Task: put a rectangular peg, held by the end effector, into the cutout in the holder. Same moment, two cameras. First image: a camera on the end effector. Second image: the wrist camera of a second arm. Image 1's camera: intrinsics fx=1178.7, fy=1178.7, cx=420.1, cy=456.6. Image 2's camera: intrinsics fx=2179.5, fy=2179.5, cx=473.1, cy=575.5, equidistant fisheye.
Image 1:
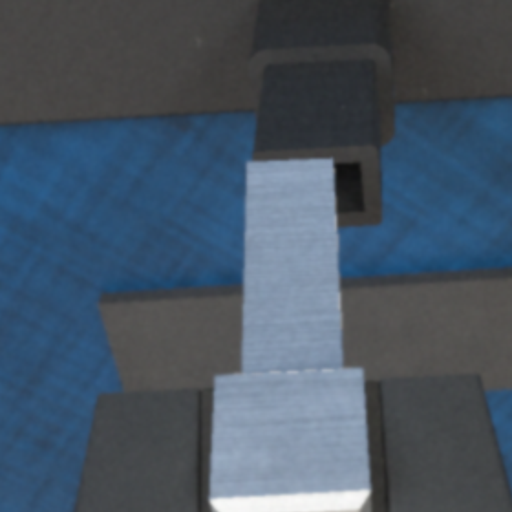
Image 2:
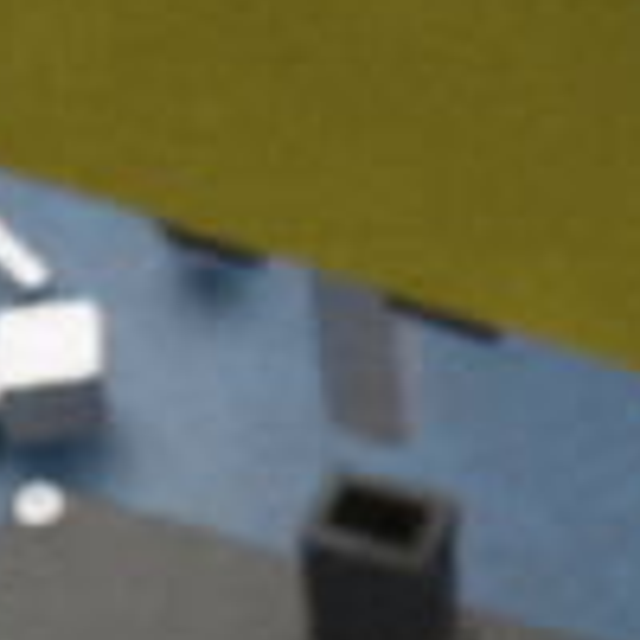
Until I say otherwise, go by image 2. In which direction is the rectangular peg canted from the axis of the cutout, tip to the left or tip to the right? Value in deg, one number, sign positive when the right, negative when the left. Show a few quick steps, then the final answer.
Tip at (377, 420)
20 mm back along its center line: (365, 311)
If it were straight, that would be at (369, 290)
The difference has a component of 4.8 px to the left
At about 10.01 px/mm, that's 4.8 / 10.01 = 0.5 mm
Its rear end leans asin(0.5 / 20) = 1° that way, so its tip points to the right
=> +1

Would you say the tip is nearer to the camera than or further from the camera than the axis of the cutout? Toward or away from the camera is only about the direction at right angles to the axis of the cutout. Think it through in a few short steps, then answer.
Image 2: tip at (377, 420), cutout at (377, 515)
Image 1: tip at (292, 179), cutout at (318, 189)
Let g be the gap along the axis, d the offset away from image 2's camera, and s the offset to the right in image 2
s ≈ 0.7 mm
In image 2 it looks 10.2 mm out along the axis: 0.63 g + 0.78 d = 10.2
In image 1 it looks -0.9 mm out along the axis: 0.52 g - 0.72 d - 0.47 s = -0.9
Solving: g = 8.0 mm, d = 6.6 mm
=> Further

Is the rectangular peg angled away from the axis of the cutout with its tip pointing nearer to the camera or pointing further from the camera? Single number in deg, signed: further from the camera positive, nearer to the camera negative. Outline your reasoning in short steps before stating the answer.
Tip at (377, 420)
20 mm back along its center line: (365, 311)
If it were straight, that would be at (369, 290)
The difference has a component of 19.8 px nearer to the camera
At about 7.14 px/mm, that's 19.8 / 7.14 = 2.8 mm
Its rear end leans asin(2.8 / 20) = 8° that way, so its tip points further from the camera
=> +8
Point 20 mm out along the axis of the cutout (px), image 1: (313, 287)
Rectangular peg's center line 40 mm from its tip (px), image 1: (295, 459)
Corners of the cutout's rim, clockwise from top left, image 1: (270, 166), (360, 161), (365, 211), (278, 216)
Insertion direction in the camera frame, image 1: [-0.03, -0.69, 0.72]
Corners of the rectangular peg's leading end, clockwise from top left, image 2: (347, 387), (427, 414), (407, 454), (327, 427)
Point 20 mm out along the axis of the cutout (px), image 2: (368, 392)
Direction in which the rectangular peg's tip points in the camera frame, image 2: [0.02, 0.48, 0.88]
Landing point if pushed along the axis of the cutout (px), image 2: (380, 468)
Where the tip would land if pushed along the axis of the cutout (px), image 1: (295, 143)
